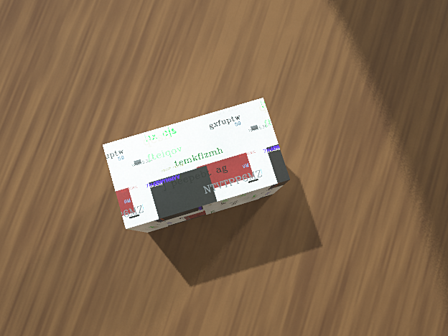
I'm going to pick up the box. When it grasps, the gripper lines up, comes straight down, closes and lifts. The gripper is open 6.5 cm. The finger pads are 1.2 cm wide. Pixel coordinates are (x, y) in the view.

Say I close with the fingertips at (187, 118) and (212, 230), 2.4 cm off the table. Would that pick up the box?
Yes.
